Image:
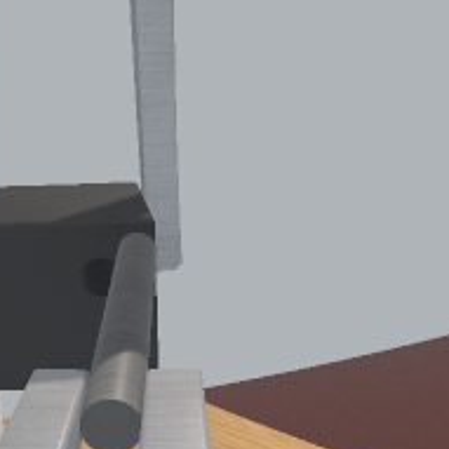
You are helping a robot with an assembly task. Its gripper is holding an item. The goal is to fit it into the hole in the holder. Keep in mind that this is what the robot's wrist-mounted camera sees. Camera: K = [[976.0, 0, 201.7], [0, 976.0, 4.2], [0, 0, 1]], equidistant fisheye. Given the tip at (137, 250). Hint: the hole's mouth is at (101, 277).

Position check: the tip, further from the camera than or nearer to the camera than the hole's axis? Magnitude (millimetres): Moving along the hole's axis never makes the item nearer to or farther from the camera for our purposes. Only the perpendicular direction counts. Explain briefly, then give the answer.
Tip at (137, 250), hole at (101, 277)
Gap along the axis ≈ 0.6 mm
Pushed straight in, it lands at (137, 249)
Its miss has a component of 16.3 px nearer to the camera
Scale that way ≈ 5.0 px/mm
Offset = 16.3 / 5.0 = 3.3 mm
=> Nearer, 3.3 mm
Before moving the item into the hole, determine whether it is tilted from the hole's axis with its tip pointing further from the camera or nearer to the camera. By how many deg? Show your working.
Tip at (137, 250)
50 mm back along its center line: (123, 346)
If it were straight, that would be at (177, 355)
The difference has a component of 22.1 px nearer to the camera
At about 6.51 px/mm, that's 22.1 / 6.51 = 3.4 mm
Its back end leans asin(3.4 / 50) = 4° that way, so its tip points further from the camera
=> Further, 4 deg
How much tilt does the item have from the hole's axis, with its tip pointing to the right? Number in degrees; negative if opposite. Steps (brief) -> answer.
Tip at (137, 250)
50 mm back along its center line: (123, 346)
If it were straight, that would be at (177, 355)
The difference has a component of 48.9 px to the left
At about 7.23 px/mm, that's 48.9 / 7.23 = 6.8 mm
Its back end leans asin(6.8 / 50) = 8° that way, so its tip points to the right
=> 8
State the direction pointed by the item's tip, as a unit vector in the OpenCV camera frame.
[-0.02, -0.02, 1.00]
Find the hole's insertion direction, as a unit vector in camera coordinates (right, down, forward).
[-0.17, -0.05, 0.98]
